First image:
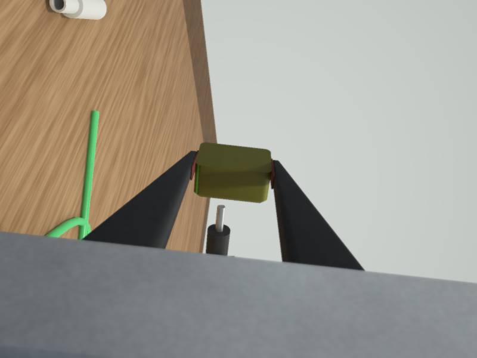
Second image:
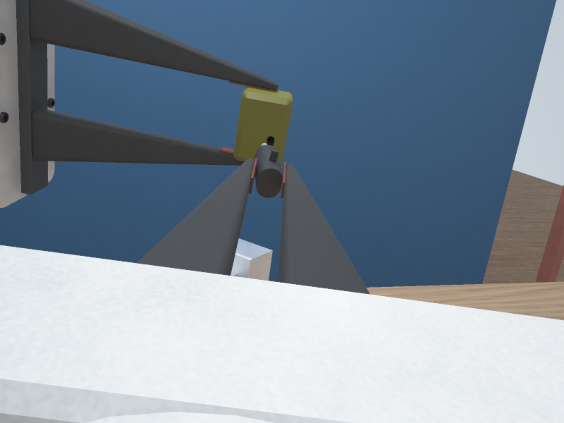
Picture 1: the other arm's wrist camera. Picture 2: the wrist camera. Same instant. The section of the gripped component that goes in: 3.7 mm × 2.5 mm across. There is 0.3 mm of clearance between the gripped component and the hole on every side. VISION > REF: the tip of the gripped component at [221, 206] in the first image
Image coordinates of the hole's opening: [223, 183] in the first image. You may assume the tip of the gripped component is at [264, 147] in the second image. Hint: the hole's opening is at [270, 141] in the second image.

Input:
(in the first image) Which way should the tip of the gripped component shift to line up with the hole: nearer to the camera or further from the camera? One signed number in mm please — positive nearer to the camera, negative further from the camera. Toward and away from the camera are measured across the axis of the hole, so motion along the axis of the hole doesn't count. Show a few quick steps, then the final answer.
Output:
The first image: leading end at [221, 206], hole at [223, 183]
The second image: leading end at [264, 147], hole at [270, 141]
Let g be the gap along the axis, d the offset away from the first image's camera, and s the offset to the right in the first image
s ≈ 0.0 mm
In the first image it looks 10.2 mm out along the axis: 0.86 g - 0.51 d = 10.2
In the second image it looks -2.2 mm across the axis (right is positive): 1.0 d + 0.03 s = -2.2
Solving: g = 10.6 mm, d = -2.2 mm
Answer: -2.2
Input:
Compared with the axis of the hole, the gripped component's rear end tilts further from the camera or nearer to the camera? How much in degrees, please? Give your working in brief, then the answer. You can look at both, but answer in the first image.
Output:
Leading end at [221, 206]
20 mm back along its center line: [218, 239]
If it were straight, that would be at [217, 241]
The difference has a component of 2.6 px further from the camera
At about 1.31 px/mm, that's 2.6 / 1.31 = 2.0 mm
Its rear end leans asin(2.0 / 20) = 6° that way, so its leading end points nearer to the camera
Answer: 6° further
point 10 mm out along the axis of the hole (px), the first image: [221, 202]
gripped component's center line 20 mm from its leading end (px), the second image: [266, 163]
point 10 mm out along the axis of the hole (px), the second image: [269, 147]
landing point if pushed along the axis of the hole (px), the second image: [265, 140]
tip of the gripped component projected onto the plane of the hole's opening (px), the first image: [223, 186]
